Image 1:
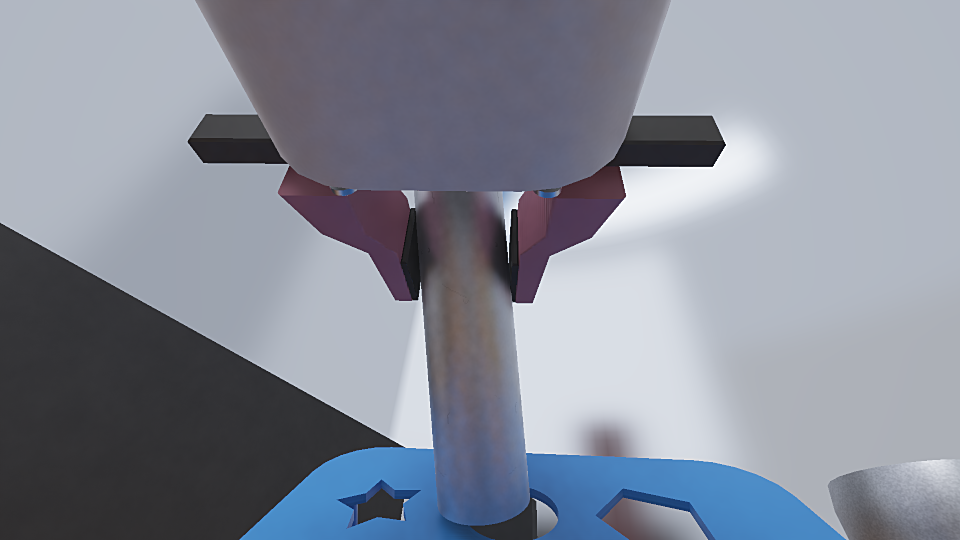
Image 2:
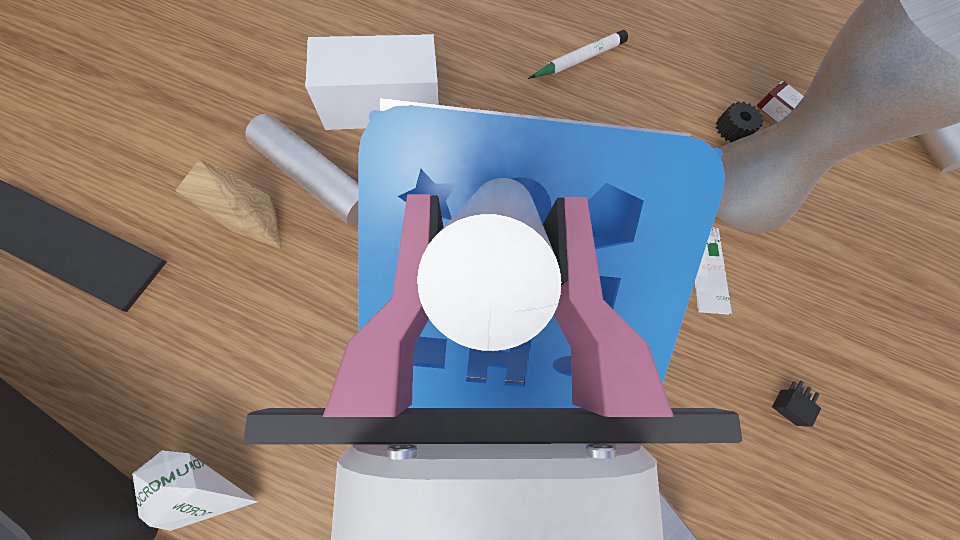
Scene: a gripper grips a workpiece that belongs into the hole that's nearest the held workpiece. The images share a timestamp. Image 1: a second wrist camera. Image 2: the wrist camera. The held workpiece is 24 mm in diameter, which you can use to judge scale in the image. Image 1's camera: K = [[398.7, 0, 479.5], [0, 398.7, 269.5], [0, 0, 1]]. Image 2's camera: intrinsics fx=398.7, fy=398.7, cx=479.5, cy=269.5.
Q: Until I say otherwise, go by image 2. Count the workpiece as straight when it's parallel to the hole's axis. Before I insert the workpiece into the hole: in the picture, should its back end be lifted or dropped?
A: Dropped

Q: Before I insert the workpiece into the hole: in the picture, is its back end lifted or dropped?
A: Lifted

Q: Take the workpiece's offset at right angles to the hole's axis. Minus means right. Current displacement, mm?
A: 7 mm

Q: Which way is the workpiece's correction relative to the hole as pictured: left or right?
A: Right

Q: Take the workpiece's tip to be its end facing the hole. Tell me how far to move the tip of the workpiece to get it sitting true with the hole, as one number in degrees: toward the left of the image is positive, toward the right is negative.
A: 4°

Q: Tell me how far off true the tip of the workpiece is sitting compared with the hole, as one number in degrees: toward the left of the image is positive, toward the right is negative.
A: -4°
